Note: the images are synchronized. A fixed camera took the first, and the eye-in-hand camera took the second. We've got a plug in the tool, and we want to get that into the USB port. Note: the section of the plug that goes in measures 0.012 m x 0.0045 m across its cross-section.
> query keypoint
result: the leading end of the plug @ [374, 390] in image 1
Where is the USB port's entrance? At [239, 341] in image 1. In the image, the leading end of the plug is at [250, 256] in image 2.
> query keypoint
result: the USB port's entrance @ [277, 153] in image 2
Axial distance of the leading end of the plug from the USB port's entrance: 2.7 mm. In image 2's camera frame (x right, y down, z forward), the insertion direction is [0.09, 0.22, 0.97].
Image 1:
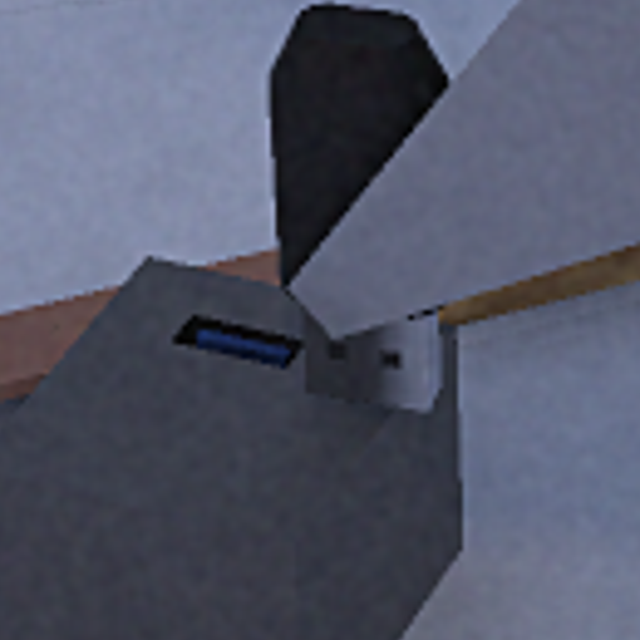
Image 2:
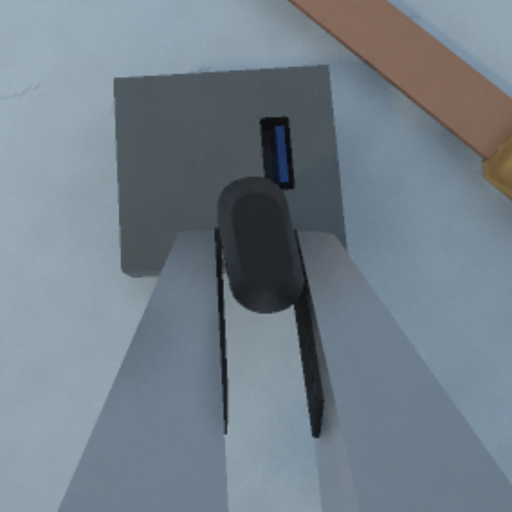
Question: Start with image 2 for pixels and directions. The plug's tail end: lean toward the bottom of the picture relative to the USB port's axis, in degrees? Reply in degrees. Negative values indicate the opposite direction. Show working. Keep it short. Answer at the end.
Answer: Tip at [250, 256]
30 mm back along its center line: [258, 246]
If it were straight, that would be at [265, 243]
The difference has a component of 3.0 px toward the bottom of the picture
At about 7.93 px/mm, that's 3.0 / 7.93 = 0.4 mm
Its tail end leans asin(0.4 / 30) = 1° that way, so its tip points toward the top of the picture
Answer: 1
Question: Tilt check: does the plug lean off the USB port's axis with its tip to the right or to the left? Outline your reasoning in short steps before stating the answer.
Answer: Tip at [250, 256]
30 mm back along its center line: [258, 246]
If it were straight, that would be at [265, 243]
The difference has a component of 7.6 px to the left
At about 7.94 px/mm, that's 7.6 / 7.94 = 1.0 mm
Its tail end leans asin(1.0 / 30) = 2° that way, so its tip points to the right
Answer: right
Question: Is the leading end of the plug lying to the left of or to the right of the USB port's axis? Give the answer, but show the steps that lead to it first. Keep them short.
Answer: Tip at [250, 256], USB port at [277, 153]
Gap along the axis ≈ 2.7 mm
Pushed straight in, it lands at [249, 257]
Its miss has a component of 31.9 px to the left
Scale that way ≈ 6.12 px/mm
Offset = 31.9 / 6.12 = 5.2 mm
Answer: left
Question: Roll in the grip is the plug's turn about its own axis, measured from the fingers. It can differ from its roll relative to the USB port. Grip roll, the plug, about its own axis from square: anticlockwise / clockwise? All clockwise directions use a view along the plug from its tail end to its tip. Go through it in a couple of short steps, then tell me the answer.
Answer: Across its tip, its midline runs from [242, 219] to [258, 294]
Square in the fingers, that would run from [250, 219] to [251, 294]
So it's rolled about 11° anticlockwise
Answer: anticlockwise
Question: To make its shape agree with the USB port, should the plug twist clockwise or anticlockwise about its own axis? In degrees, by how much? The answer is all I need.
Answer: clockwise, 7 degrees
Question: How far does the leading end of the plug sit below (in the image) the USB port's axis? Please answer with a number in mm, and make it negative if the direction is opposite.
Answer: 17.2
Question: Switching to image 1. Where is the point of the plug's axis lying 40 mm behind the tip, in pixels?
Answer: [356, 33]
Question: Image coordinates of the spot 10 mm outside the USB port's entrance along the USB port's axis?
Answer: [233, 254]
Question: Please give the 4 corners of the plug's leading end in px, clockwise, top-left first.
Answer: [319, 366], [442, 384], [428, 413], [305, 395]
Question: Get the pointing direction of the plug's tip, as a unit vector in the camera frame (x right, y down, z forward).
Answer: [0.02, 0.87, 0.50]
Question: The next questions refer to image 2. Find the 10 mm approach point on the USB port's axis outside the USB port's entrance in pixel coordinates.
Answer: [283, 142]
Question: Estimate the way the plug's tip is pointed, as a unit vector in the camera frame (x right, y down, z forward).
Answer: [0.13, 0.21, 0.97]
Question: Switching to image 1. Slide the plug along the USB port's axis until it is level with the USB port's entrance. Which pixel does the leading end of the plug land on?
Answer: [375, 413]
